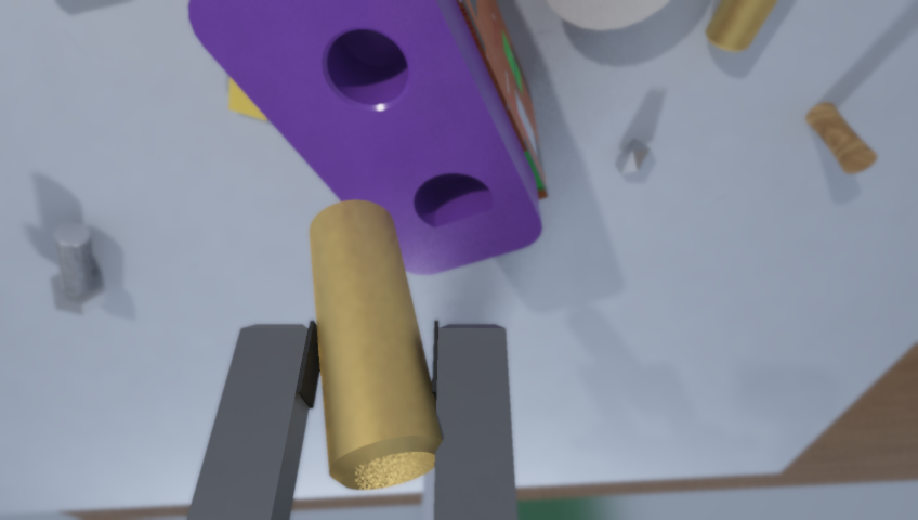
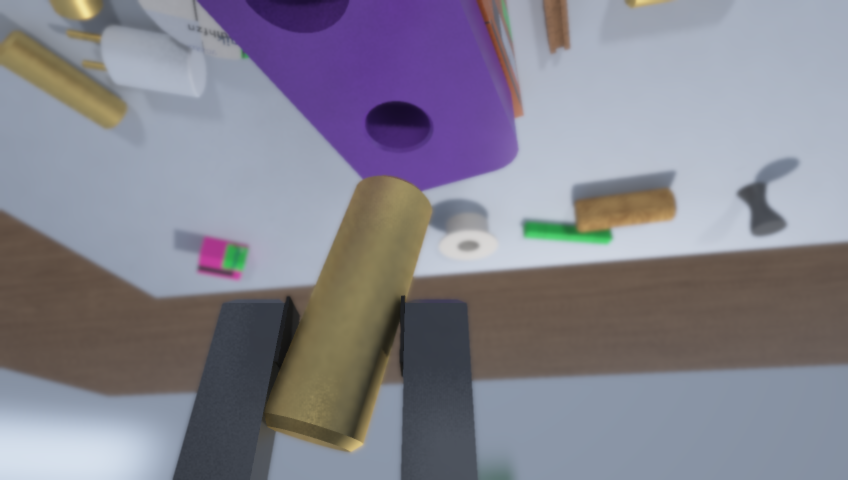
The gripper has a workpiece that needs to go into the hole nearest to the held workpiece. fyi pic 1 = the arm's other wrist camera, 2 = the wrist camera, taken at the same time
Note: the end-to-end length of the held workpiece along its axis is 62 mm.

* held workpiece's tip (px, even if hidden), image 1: (351, 225)
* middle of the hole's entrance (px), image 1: (367, 71)
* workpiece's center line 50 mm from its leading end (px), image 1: (381, 410)
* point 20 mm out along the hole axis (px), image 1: (358, 113)
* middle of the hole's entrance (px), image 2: (397, 128)
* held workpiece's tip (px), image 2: (395, 196)
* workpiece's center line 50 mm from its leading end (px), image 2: (329, 382)
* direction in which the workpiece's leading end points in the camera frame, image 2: [0.25, -0.83, 0.50]
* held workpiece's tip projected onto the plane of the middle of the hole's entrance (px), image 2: (399, 87)
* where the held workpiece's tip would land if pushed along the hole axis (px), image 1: (370, 126)
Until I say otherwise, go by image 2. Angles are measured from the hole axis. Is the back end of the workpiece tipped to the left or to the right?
left
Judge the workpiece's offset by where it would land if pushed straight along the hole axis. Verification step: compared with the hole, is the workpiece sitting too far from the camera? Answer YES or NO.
NO
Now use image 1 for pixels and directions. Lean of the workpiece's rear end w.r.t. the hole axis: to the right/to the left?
right
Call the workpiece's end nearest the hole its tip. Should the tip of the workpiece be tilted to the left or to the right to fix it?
The tip should be tilted to the right.
